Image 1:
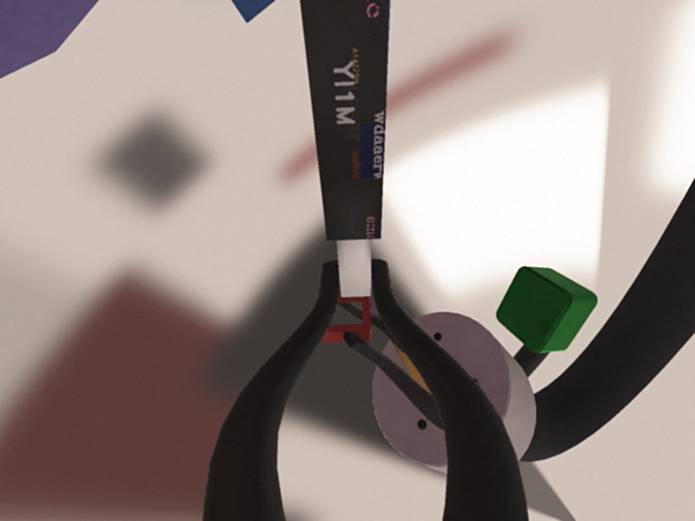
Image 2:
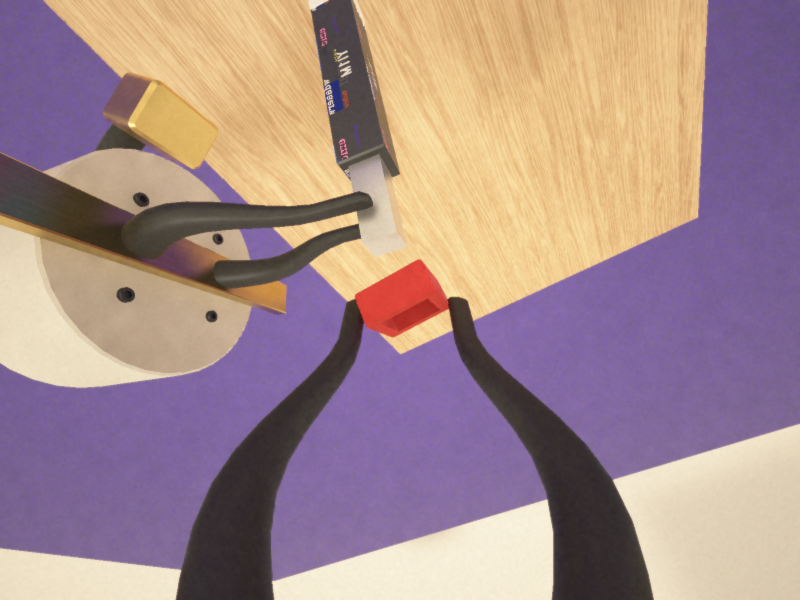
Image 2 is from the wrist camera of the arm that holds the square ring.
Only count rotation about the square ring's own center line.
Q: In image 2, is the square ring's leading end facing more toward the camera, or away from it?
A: away

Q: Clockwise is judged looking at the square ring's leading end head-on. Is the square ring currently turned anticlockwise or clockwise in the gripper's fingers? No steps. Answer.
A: clockwise

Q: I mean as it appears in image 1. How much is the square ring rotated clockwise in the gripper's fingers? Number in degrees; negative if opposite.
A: 20
